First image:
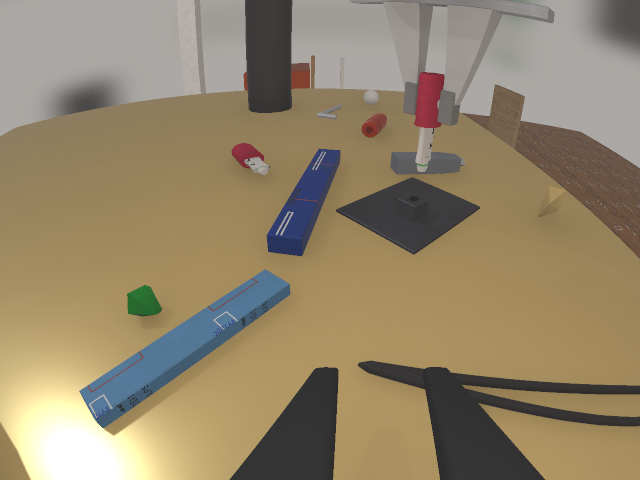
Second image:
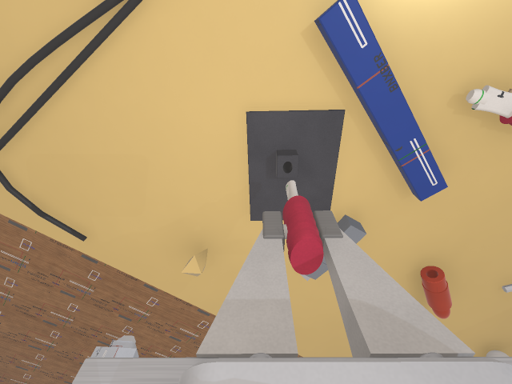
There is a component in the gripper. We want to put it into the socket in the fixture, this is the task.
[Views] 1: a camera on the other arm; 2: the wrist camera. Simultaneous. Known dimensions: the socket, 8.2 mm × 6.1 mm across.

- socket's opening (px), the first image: (413, 198)
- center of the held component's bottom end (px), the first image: (421, 170)
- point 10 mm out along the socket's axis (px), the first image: (416, 183)
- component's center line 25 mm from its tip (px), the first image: (427, 130)
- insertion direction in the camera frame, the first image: [-0.01, 0.82, 0.57]
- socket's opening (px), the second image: (287, 167)
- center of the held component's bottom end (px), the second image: (290, 185)
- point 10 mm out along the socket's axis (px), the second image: (289, 174)
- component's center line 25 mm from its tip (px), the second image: (295, 209)
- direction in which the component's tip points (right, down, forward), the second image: [0.01, -0.49, 0.87]
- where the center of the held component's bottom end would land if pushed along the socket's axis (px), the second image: (287, 172)
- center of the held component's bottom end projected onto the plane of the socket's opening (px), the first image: (417, 197)

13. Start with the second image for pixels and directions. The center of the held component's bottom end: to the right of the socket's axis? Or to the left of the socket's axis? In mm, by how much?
1.1 mm left

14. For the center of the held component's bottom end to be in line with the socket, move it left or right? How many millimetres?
1.1 mm right

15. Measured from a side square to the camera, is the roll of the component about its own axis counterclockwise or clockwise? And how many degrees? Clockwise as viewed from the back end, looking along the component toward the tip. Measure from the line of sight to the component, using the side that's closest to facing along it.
14 degrees clockwise

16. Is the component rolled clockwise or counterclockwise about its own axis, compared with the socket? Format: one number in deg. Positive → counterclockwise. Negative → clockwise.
0

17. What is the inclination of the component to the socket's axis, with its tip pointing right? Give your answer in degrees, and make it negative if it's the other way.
0

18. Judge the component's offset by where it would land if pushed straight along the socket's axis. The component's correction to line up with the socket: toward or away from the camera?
Toward

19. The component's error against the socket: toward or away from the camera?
Away

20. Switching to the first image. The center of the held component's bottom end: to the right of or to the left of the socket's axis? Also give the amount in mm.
2.0 mm right
